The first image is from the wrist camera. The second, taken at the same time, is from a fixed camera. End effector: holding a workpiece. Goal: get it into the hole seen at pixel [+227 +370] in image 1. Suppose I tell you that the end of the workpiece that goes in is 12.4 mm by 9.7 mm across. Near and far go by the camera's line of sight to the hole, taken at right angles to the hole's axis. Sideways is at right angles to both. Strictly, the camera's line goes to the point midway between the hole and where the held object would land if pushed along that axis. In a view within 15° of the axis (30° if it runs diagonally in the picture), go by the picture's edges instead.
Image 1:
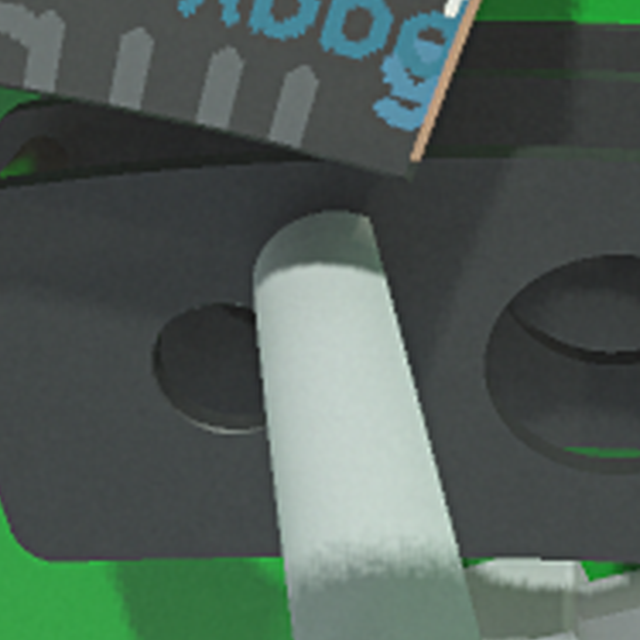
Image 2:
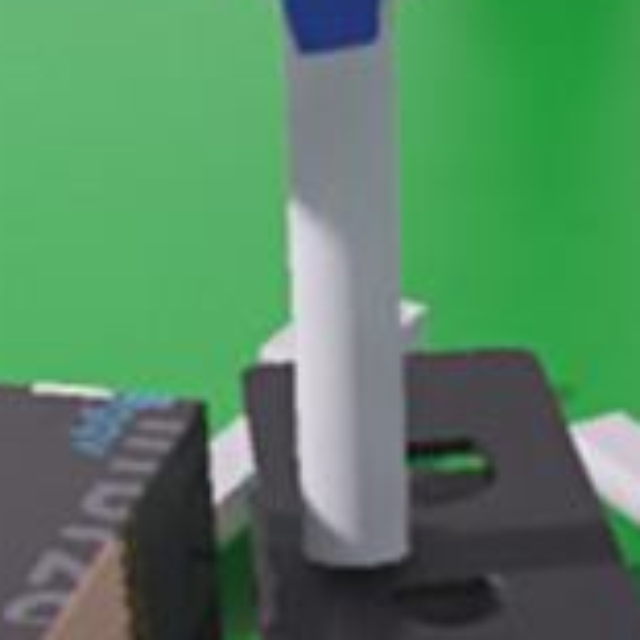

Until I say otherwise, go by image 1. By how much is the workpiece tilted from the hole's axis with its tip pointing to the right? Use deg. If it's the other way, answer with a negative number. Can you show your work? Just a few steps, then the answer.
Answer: Tip at [329, 276]
30 mm back along its center line: [375, 505]
If it were straight, that would be at [261, 509]
The difference has a component of 106.7 px to the right
At about 15.6 px/mm, that's 106.7 / 15.6 = 6.8 mm
Its back end leans asin(6.8 / 30) = 13° that way, so its tip points to the left
Final answer: -13

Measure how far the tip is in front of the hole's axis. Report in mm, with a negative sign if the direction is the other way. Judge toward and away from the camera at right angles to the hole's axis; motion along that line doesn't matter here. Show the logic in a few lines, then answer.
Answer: Image 1: tip at [329, 276], hole at [227, 370]
Image 2: tip at [356, 553], hole at [448, 596]
Let g be the gap along the axis, d the offset away from image 1's camera, and s the offset to the right in image 1
s ≈ 5.6 mm
In image 1 it looks -10.0 mm out along the axis: 0.59 g + 0.81 d - 0.03 s = -10.0
In image 2 it looks 5.1 mm out along the axis: 0.87 g - 0.12 d + 0.48 s = 5.1
Solving: g = 1.0 mm, d = -12.9 mm
Final answer: 12.9
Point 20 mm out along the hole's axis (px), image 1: [175, 517]
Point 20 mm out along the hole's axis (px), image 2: [448, 440]
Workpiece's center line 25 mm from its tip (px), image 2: [348, 343]
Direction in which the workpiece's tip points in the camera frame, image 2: [0.03, 0.92, 0.38]
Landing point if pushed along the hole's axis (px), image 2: [356, 560]
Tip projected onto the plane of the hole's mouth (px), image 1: [331, 270]

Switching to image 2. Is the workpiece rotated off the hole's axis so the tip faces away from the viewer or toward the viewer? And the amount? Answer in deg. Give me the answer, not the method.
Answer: 14° toward

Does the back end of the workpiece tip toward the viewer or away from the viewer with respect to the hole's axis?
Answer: Away

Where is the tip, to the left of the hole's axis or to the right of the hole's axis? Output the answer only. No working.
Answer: Left

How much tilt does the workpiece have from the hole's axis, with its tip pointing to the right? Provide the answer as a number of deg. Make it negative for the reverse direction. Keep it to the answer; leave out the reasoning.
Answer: 1
